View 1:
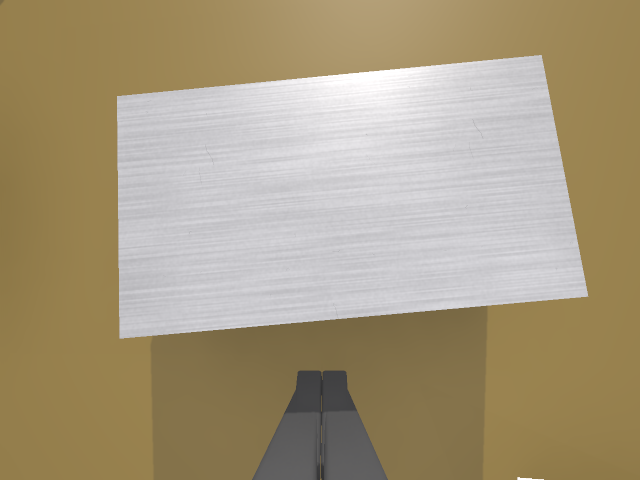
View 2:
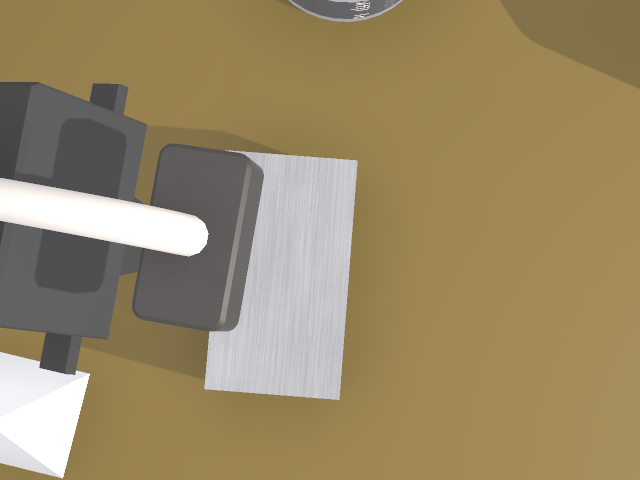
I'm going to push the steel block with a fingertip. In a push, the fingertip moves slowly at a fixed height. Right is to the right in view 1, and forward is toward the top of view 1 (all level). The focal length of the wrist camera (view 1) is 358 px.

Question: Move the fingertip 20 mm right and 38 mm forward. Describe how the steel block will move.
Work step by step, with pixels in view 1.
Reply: The push goes from (322, 378) to (384, 255).
In view 1, it goes mostly up.
The center of mass is at (336, 213). Projected to the push's height, it's at (336, 218).
The push's line passes right of the center of mass.
Pushing up, right of the center of mass, turns it counterclockwise.
Answer: It slides, and turns counterclockwise by about 15° (seen from above).
